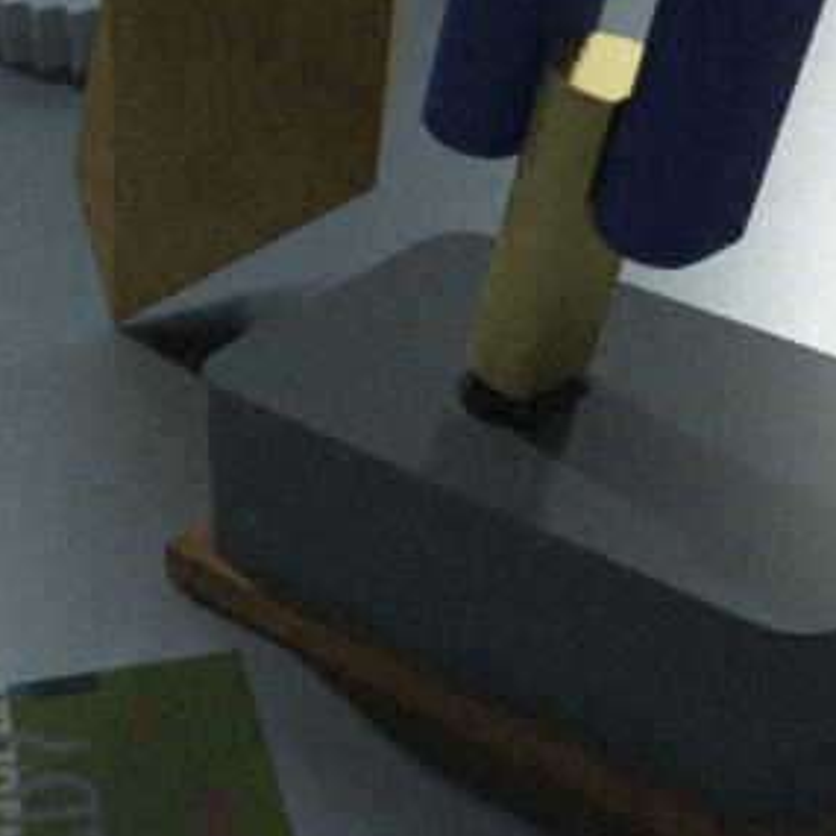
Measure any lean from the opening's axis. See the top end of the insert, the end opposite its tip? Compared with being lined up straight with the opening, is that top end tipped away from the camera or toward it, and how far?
Toward the camera, 6 degrees.

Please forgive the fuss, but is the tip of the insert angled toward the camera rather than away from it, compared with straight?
No

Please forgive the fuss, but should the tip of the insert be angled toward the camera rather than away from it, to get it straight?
Yes

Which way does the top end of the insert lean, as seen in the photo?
Right

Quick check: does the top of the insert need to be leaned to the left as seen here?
Yes.

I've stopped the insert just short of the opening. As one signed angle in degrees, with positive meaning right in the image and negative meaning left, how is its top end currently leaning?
12°
